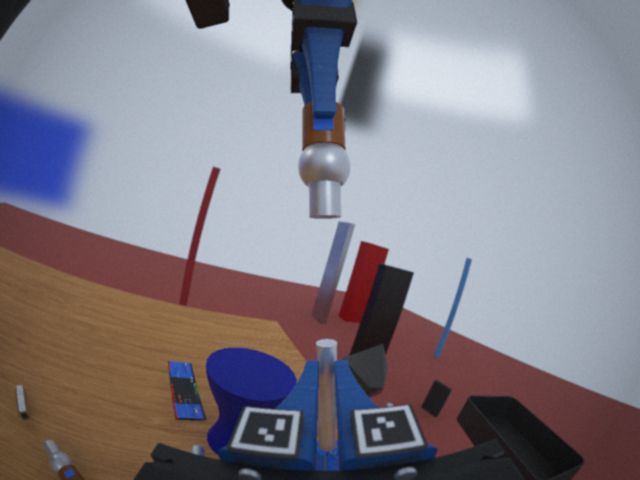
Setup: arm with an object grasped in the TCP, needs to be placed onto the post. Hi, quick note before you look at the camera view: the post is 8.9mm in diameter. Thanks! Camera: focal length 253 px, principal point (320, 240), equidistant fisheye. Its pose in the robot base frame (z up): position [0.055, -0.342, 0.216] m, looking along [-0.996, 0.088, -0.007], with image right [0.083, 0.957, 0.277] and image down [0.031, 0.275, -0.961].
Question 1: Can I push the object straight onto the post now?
Yes. It's lined up and straight, so slide it straight on.
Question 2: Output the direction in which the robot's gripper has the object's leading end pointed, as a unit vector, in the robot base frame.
[0.04, 0.29, -0.96]
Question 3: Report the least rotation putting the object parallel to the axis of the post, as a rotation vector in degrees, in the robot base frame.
[0, 0, 0]
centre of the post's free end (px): (326, 343)
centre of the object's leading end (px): (325, 217)
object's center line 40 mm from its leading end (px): (323, 127)
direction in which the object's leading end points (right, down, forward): [0.02, 1.00, -0.01]
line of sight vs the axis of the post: 67 degrees
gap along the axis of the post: 53 mm
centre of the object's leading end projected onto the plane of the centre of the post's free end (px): (327, 343)
